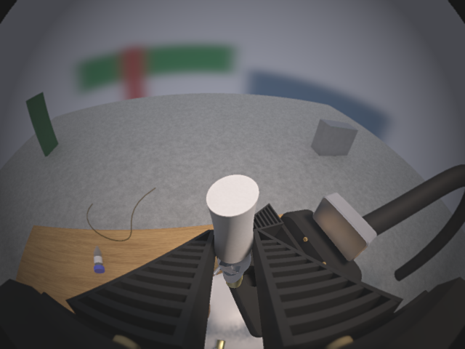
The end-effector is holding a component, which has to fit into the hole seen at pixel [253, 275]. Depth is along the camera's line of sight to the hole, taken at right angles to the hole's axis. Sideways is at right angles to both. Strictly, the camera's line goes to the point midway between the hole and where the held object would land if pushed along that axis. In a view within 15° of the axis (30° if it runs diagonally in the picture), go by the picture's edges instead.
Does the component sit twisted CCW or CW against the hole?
It sits twisted 39° CW.

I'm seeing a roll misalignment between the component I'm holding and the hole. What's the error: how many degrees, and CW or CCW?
39° CW

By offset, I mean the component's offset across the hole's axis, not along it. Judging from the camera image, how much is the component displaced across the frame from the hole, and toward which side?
12 mm toward the left

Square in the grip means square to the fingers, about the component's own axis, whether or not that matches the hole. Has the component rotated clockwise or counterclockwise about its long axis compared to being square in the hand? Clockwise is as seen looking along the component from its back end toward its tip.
clockwise

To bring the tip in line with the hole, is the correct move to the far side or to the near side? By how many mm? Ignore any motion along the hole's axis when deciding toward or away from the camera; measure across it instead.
8 mm to the far side

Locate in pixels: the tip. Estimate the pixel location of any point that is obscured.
(234,278)

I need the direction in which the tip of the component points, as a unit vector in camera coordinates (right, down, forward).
[0.02, 0.84, 0.54]

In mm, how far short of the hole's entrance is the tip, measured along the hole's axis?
1 mm

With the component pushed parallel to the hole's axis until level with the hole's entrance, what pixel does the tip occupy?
(234,279)

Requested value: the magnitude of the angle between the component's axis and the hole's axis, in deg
6
